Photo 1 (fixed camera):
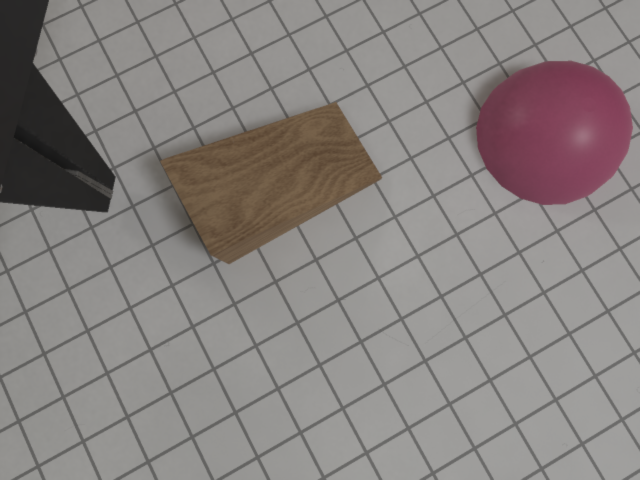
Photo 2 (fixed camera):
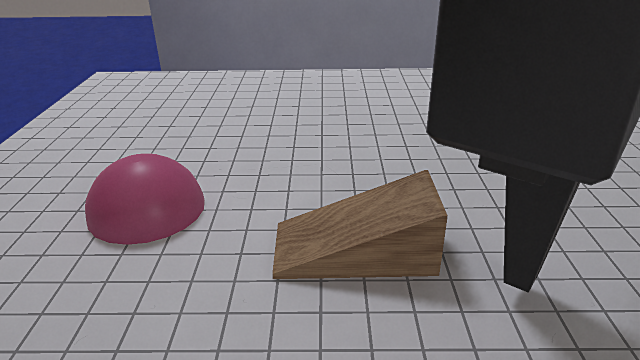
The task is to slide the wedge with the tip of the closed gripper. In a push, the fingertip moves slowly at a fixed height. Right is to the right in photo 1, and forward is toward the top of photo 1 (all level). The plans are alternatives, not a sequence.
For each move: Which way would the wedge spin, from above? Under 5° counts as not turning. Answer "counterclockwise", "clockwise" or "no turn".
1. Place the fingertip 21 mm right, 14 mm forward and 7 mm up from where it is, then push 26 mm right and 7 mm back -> counterclockwise
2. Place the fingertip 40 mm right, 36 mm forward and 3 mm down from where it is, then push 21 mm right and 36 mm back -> counterclockwise
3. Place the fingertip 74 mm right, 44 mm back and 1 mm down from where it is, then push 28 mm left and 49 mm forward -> clockwise
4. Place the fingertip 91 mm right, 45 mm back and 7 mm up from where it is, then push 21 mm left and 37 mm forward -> no turn
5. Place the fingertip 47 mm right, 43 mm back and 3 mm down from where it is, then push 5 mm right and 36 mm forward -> clockwise
